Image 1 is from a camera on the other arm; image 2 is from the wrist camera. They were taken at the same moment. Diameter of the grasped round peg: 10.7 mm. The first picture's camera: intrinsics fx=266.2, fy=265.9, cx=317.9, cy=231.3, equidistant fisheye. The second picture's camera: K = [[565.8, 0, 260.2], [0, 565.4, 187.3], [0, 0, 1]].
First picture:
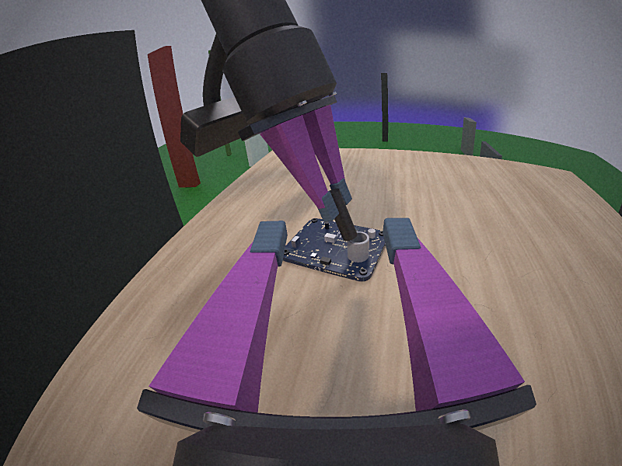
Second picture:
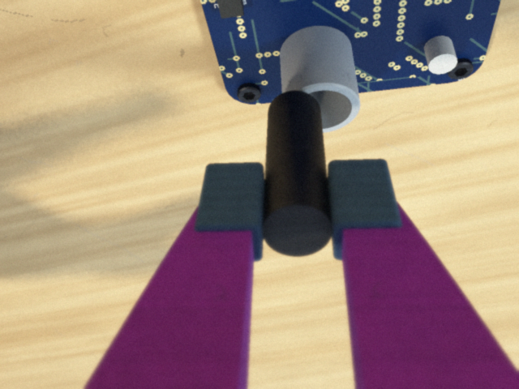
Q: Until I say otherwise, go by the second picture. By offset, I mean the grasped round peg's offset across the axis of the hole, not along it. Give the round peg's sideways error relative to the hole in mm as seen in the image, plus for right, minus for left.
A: -5.6 mm

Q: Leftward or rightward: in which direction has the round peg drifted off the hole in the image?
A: Leftward

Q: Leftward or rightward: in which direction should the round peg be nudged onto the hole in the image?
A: Rightward

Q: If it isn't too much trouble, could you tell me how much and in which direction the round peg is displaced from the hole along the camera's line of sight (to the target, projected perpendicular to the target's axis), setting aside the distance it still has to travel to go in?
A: 4.0 mm toward the camera

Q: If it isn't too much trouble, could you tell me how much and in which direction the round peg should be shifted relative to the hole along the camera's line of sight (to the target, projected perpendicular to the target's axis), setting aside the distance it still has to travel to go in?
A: 4.0 mm away from the camera

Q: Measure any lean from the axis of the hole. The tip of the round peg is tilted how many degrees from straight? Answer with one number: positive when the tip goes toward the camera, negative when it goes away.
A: -20°

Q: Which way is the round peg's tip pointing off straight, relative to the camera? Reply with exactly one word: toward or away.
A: away
